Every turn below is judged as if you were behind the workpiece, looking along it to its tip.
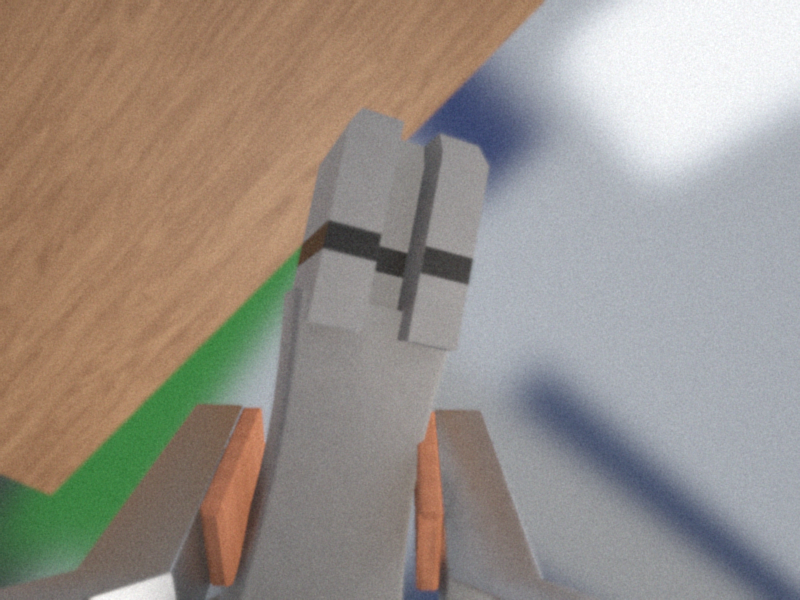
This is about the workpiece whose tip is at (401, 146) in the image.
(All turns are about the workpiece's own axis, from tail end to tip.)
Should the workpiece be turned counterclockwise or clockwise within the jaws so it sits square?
Counterclockwise
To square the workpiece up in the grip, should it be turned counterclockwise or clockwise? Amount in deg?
Counterclockwise, 19°
